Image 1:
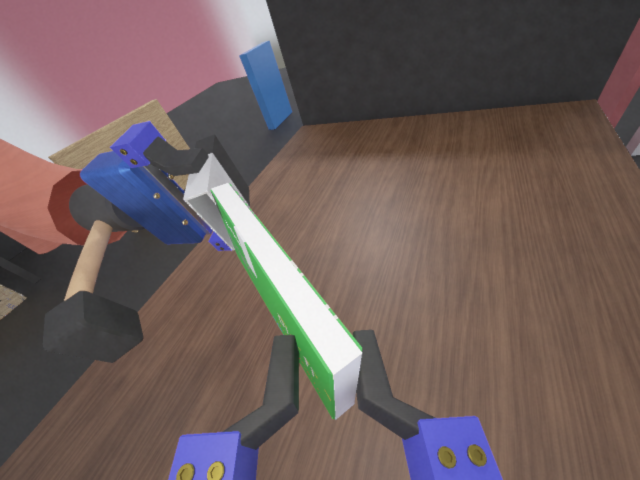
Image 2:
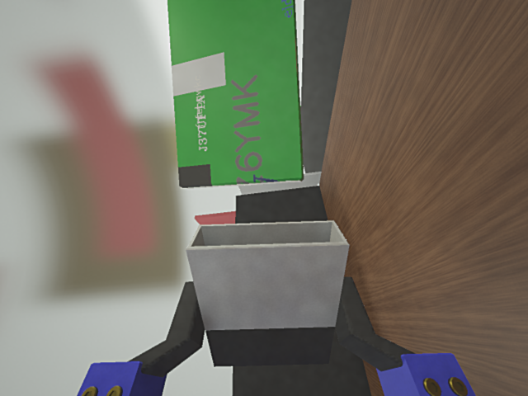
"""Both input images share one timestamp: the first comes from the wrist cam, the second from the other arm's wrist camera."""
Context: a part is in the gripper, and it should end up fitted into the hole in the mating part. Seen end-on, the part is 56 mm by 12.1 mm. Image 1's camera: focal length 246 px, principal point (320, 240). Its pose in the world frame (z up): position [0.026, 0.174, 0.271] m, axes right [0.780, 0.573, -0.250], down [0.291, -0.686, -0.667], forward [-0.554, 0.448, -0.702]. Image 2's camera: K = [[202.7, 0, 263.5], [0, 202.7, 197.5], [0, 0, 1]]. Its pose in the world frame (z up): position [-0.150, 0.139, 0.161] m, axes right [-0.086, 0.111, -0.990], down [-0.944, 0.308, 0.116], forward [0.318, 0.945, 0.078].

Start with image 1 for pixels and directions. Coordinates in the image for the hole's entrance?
(221, 224)
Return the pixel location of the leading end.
(233, 222)
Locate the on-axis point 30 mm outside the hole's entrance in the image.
(219, 256)
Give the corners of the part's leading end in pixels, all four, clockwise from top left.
(211, 189), (228, 183), (250, 248), (238, 253)
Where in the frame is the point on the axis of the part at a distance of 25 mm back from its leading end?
(247, 243)
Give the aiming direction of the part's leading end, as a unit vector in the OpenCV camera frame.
[-0.55, -0.55, 0.63]
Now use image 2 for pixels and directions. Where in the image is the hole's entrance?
(266, 233)
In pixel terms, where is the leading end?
(240, 185)
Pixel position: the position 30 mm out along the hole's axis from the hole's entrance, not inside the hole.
(264, 161)
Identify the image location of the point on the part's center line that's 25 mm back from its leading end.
(237, 129)
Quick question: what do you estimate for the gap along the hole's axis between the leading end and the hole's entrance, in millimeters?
15.3
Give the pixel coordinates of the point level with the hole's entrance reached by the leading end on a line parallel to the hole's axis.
(243, 214)
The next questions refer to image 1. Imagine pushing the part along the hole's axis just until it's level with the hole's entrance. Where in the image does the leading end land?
(233, 207)
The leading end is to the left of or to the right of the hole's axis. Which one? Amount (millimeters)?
7.9 mm right
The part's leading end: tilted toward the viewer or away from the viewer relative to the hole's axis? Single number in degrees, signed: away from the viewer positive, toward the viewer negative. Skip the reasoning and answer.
14
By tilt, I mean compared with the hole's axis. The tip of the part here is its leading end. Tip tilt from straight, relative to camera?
14° away from the camera.
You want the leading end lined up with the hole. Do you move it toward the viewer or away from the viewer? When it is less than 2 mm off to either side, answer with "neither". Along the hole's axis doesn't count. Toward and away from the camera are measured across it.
away
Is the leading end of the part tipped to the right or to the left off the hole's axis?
left
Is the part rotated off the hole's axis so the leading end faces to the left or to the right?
left
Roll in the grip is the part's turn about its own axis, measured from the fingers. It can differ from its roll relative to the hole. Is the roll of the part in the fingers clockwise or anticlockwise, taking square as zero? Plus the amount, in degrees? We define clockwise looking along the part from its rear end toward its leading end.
1° anticlockwise
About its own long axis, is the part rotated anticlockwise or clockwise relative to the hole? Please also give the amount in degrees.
15° clockwise
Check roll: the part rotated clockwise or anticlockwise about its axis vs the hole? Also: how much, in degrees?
15° clockwise
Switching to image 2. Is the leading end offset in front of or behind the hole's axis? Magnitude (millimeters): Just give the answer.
17.2 mm behind
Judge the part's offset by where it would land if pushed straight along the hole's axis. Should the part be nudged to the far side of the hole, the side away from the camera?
No
